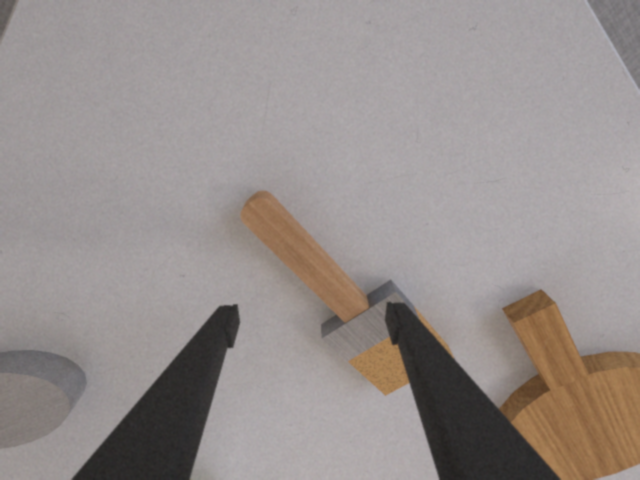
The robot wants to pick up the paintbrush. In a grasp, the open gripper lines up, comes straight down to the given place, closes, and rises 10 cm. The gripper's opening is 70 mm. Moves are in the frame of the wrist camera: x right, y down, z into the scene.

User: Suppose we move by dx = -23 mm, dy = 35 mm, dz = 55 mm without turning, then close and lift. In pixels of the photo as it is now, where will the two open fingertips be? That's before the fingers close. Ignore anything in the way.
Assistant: [225, 347] and [333, 345]

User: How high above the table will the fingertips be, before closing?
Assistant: 7 mm

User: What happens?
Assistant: A finger hits the paintbrush on the way in.
